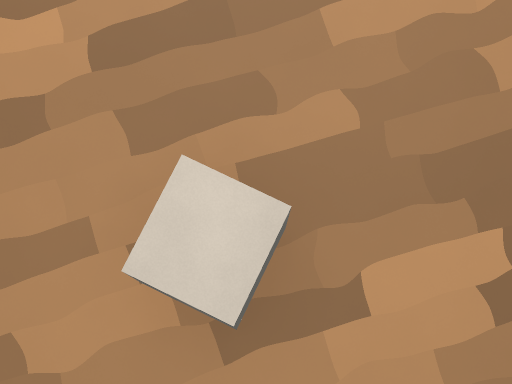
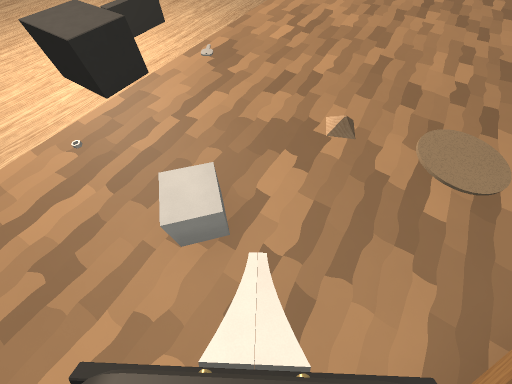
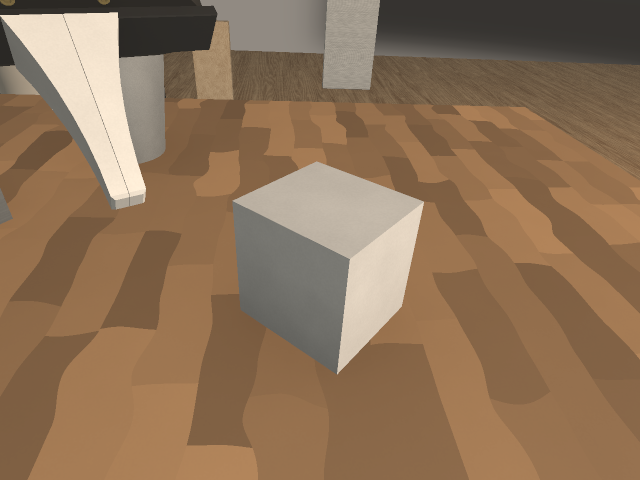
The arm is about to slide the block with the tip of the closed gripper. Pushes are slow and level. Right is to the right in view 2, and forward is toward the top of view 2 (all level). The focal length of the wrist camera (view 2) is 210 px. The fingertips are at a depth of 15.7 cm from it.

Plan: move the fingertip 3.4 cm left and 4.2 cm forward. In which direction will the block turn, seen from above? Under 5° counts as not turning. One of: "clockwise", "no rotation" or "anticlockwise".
anticlockwise
